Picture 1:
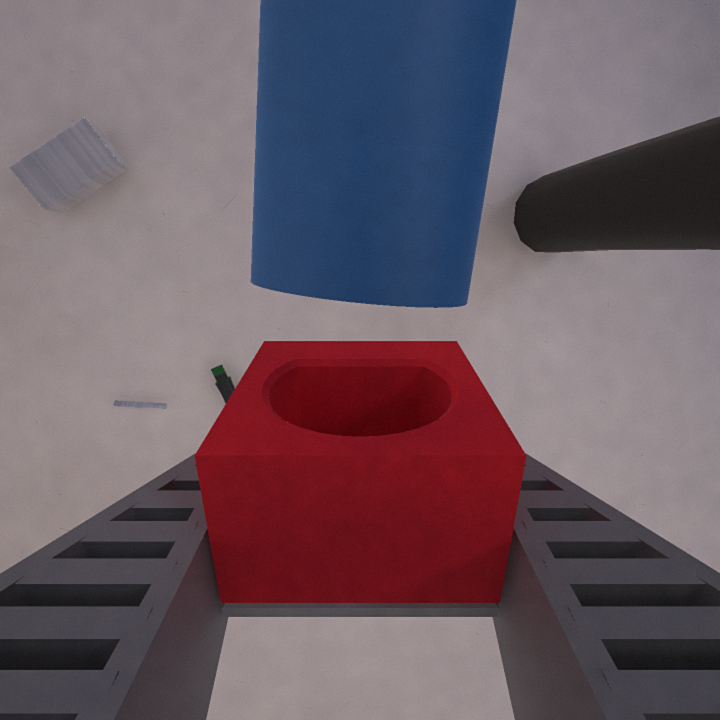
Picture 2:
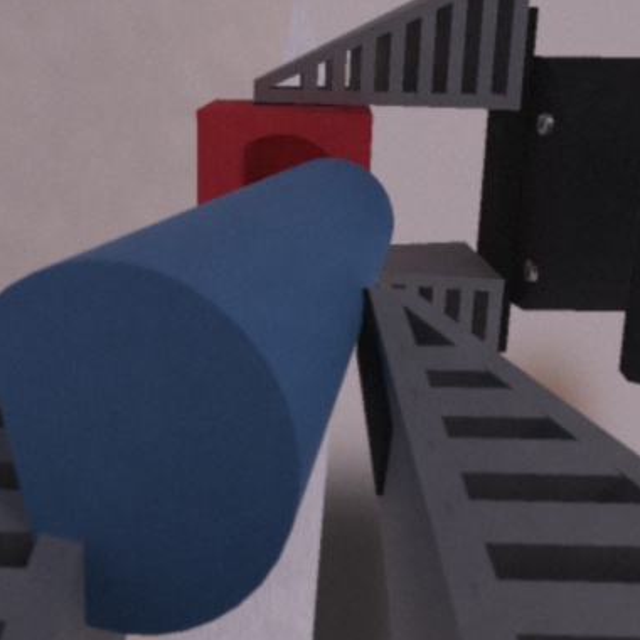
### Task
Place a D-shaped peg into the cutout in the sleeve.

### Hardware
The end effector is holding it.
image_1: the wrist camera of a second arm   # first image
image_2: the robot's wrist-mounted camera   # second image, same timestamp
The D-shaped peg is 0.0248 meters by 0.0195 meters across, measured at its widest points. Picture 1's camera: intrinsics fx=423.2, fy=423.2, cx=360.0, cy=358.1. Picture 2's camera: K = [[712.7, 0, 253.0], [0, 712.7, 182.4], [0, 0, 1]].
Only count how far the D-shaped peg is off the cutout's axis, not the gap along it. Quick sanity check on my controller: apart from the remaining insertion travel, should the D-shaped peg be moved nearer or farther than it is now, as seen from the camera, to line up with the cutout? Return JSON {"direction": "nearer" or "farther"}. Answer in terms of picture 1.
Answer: {"direction": "farther"}

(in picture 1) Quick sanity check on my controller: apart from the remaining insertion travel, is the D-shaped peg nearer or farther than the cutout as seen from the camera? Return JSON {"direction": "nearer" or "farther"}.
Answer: {"direction": "nearer"}

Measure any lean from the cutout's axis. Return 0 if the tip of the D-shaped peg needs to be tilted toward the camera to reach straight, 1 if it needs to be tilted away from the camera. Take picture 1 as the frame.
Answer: 1

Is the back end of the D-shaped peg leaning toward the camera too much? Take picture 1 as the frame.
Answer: No

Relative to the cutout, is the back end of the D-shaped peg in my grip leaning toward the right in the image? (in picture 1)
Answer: Yes
